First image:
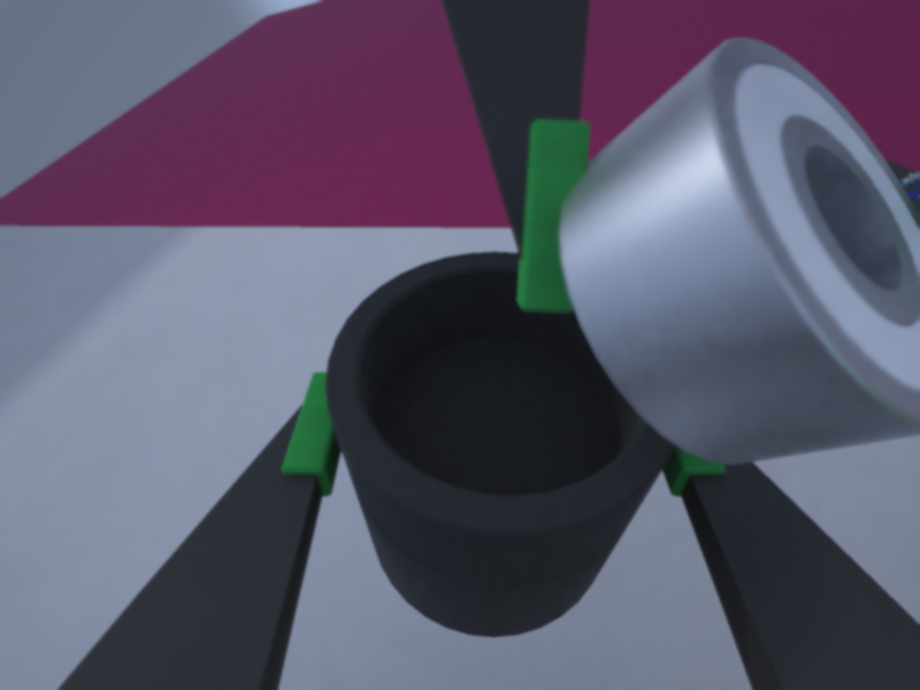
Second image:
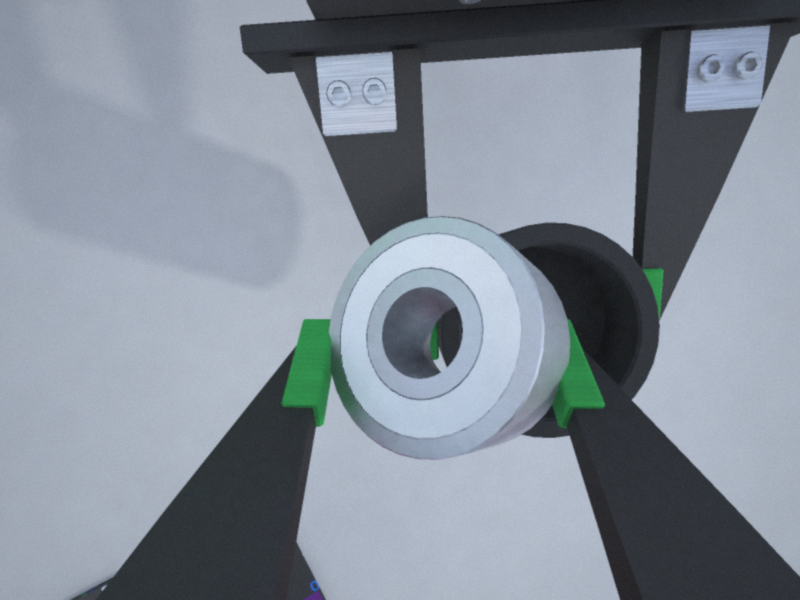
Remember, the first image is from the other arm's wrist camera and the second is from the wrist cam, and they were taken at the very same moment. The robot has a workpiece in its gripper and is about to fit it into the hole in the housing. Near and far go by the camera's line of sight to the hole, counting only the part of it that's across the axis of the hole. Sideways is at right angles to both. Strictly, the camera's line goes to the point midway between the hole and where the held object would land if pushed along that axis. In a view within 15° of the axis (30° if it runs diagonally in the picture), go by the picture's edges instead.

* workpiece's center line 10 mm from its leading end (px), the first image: [769, 256]
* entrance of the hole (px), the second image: [550, 332]
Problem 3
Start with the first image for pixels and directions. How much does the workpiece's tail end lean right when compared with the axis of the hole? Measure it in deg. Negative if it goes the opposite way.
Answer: 34
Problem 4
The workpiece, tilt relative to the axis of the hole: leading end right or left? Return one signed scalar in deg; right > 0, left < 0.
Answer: -34
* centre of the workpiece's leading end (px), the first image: [689, 295]
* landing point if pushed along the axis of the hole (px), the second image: [456, 331]
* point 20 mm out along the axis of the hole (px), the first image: [513, 248]
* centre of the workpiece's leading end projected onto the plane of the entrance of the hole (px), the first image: [656, 367]
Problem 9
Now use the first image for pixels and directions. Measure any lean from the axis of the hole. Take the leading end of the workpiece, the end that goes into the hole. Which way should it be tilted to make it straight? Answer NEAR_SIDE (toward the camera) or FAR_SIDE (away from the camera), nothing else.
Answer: NEAR_SIDE
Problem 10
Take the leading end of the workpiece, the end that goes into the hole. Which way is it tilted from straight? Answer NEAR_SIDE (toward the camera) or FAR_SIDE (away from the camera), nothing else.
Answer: FAR_SIDE
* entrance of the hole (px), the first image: [502, 359]
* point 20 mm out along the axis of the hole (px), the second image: [585, 349]
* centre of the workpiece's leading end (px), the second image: [464, 342]
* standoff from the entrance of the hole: 14 mm
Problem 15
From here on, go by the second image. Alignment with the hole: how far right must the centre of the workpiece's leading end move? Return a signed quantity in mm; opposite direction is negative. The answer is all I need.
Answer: 22
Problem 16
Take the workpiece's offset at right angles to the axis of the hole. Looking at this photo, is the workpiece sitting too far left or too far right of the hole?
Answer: It's sitting too far left.
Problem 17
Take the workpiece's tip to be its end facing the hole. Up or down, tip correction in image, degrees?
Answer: Up 14°
